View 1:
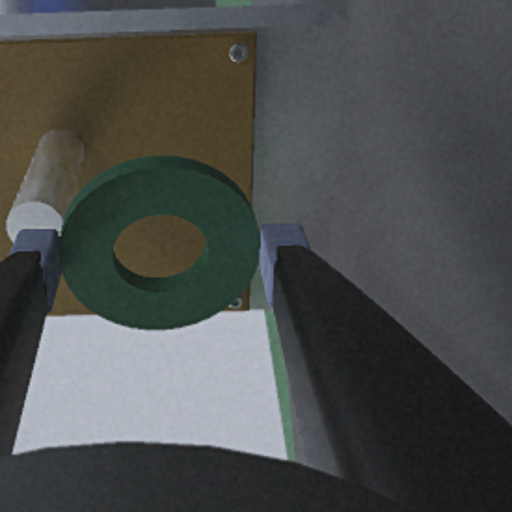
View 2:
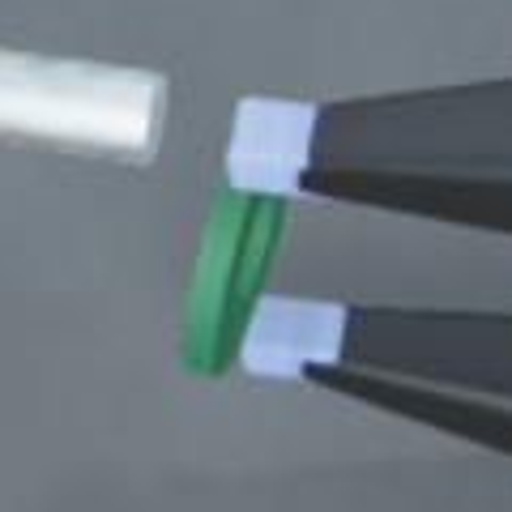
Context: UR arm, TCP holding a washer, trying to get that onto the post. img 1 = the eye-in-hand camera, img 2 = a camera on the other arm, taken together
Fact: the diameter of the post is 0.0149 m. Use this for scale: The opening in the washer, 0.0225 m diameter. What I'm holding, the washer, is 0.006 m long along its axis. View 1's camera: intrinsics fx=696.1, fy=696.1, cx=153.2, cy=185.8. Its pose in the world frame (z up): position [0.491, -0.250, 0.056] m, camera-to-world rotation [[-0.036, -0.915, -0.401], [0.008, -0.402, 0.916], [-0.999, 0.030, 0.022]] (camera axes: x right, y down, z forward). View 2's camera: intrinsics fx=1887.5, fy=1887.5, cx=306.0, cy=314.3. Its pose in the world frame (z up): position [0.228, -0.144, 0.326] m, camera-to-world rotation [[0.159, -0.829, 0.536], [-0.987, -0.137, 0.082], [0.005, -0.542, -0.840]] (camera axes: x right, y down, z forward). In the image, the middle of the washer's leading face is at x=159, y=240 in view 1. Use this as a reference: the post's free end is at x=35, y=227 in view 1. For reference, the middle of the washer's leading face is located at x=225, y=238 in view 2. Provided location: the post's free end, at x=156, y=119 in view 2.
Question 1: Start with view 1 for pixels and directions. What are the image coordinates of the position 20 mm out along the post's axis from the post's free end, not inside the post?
x=21, y=269
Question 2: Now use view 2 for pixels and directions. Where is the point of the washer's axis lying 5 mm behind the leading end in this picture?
x=253, y=246
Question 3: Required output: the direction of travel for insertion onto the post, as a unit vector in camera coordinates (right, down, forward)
[-0.98, -0.16, 0.09]
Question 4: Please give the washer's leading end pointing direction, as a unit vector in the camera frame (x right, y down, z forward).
[-0.96, -0.28, 0.11]
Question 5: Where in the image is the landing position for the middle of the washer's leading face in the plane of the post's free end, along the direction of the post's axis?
x=168, y=229
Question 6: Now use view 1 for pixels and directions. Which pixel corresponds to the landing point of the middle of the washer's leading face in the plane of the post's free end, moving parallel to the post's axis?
x=159, y=221
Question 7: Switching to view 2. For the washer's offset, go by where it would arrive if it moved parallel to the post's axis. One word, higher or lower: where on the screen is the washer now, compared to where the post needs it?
lower
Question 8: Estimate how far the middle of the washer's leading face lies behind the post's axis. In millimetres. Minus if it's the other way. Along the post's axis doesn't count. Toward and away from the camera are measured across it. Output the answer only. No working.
26
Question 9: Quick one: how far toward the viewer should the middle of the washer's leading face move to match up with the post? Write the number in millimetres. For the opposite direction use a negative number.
26
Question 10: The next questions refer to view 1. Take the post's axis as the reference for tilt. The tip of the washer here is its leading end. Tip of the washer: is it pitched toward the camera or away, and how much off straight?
Toward, 5°
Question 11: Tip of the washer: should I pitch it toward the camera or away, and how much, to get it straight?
Away, 5°
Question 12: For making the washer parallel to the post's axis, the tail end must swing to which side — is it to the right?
No
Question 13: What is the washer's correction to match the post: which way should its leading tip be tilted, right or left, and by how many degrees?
Right, 5 degrees
